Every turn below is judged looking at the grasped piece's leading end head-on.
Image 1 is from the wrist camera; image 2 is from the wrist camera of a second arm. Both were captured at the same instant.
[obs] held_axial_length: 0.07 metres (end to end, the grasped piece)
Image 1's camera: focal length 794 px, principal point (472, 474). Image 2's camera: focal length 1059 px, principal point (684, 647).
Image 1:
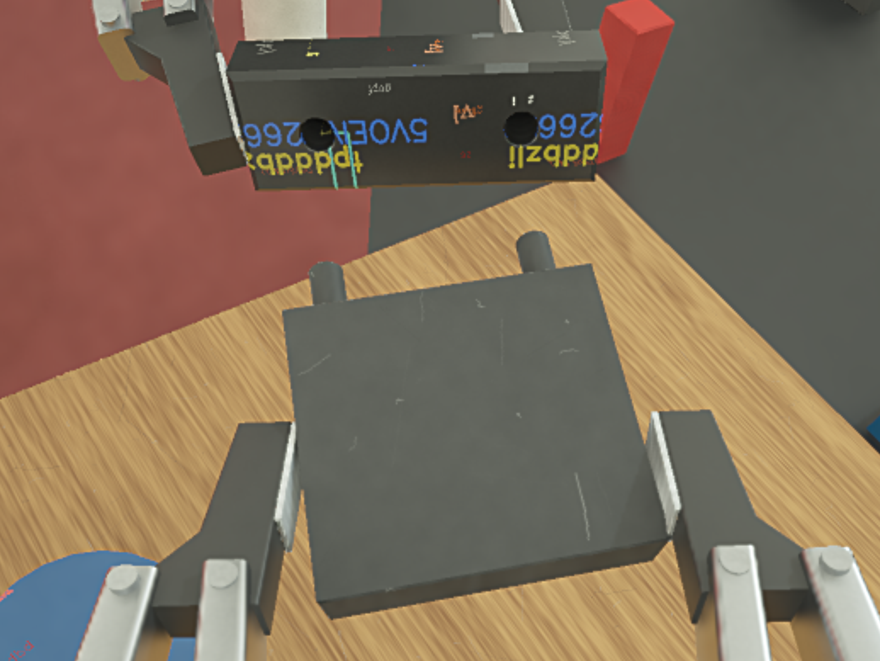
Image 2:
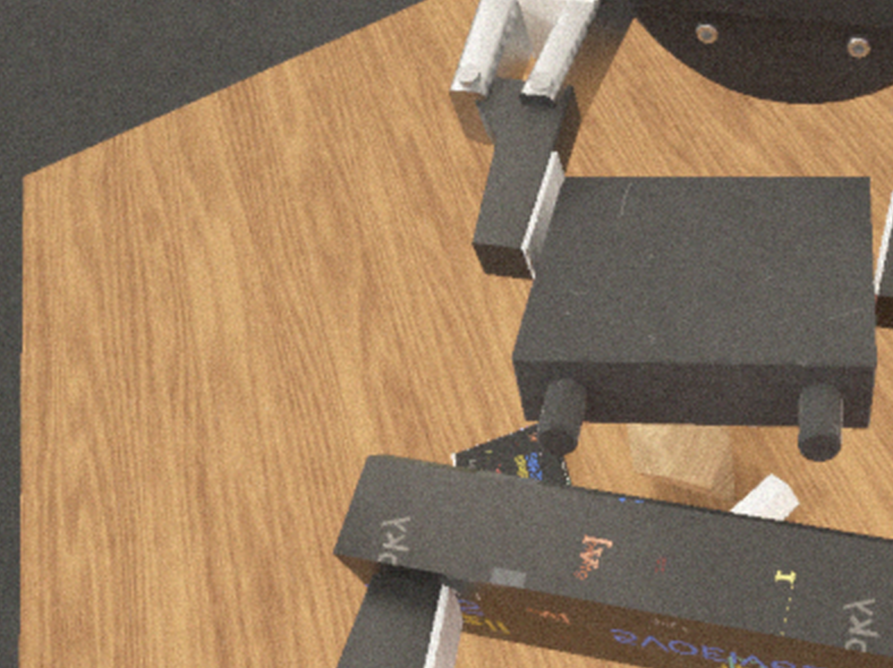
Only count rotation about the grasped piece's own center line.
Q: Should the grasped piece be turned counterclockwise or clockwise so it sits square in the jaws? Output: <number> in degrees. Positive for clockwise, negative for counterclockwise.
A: +2
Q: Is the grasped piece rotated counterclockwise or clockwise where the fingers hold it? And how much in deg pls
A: 2° counterclockwise
